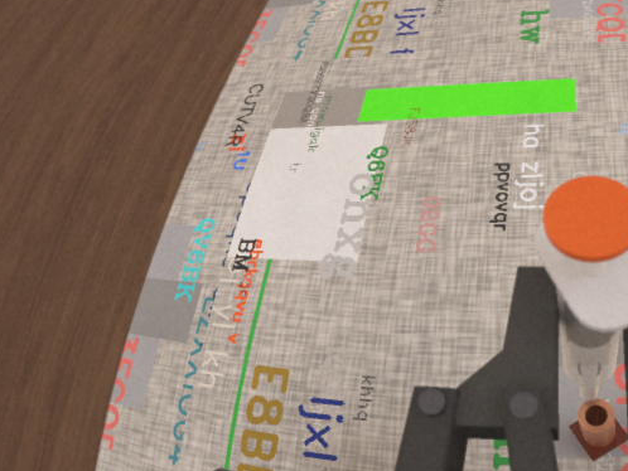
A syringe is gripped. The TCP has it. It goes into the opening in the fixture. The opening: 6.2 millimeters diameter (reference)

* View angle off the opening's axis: 13°
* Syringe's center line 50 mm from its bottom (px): (590, 318)
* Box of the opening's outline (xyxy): [584, 405, 607, 426]
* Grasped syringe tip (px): (588, 393)
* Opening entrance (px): (596, 415)
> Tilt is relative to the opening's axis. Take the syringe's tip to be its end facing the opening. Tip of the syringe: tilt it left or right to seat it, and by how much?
Right by 3°
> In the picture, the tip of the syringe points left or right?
left
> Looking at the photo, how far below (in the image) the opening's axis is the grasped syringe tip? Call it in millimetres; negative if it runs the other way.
-5.6
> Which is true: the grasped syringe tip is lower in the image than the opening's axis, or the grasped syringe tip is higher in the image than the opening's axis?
Higher
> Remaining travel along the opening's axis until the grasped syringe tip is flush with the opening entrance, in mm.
Hard to tell when looking along the axis: roughly 0 to 11 mm. A look from the side would settle it.
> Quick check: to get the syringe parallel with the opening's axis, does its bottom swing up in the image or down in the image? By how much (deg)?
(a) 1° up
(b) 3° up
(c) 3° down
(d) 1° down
b
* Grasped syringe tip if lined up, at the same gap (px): (595, 413)
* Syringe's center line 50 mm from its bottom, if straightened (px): (577, 329)
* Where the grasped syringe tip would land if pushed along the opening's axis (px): (589, 396)
